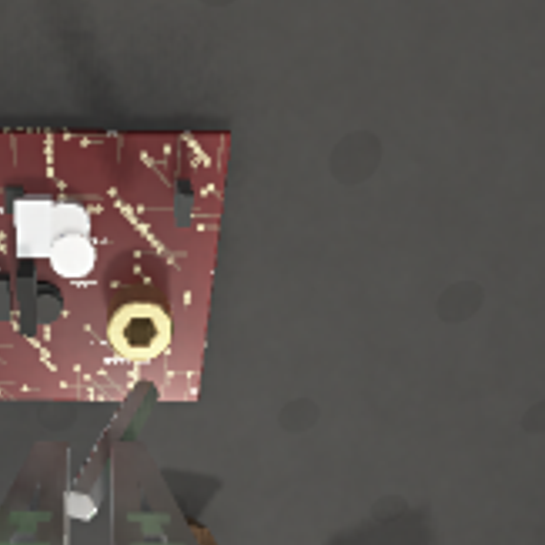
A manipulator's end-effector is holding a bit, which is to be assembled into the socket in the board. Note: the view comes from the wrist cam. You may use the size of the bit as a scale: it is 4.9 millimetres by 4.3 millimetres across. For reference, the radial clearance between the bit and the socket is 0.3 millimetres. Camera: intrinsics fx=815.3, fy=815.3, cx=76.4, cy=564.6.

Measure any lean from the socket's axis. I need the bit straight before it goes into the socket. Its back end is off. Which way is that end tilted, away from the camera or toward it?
Toward the camera.
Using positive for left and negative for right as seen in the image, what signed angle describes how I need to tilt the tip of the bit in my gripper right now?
19°
